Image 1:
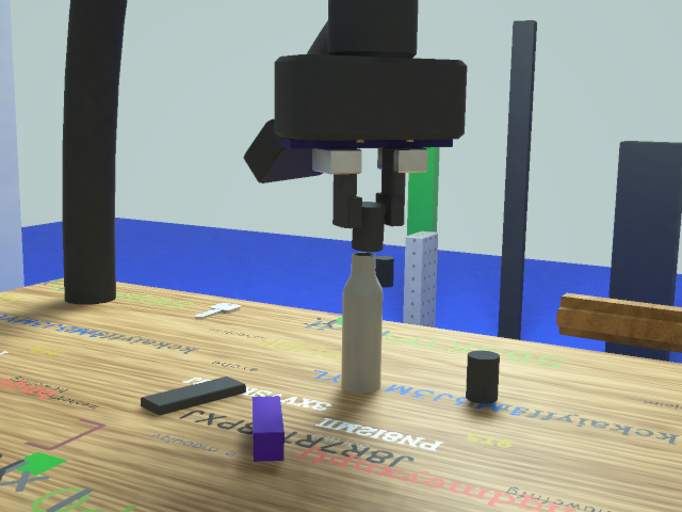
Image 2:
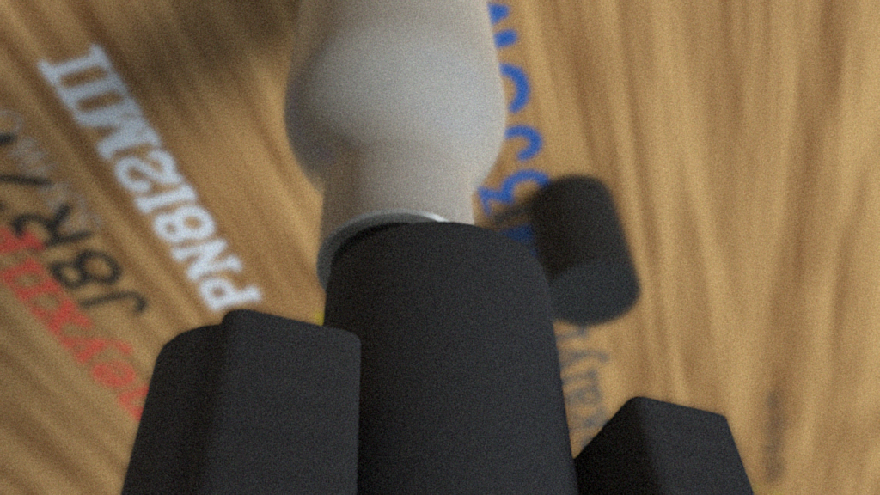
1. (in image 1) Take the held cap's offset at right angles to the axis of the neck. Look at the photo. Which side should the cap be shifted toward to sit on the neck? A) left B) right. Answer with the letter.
A

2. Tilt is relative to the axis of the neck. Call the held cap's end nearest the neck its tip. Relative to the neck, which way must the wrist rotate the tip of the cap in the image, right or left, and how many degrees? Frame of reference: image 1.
Right, 2 degrees

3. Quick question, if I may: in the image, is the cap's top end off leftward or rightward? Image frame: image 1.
It is off 2° rightward.

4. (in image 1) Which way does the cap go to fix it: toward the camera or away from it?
Toward the camera, 3 mm.

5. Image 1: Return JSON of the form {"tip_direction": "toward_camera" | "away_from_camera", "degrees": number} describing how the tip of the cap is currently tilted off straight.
{"tip_direction": "away_from_camera", "degrees": 4}
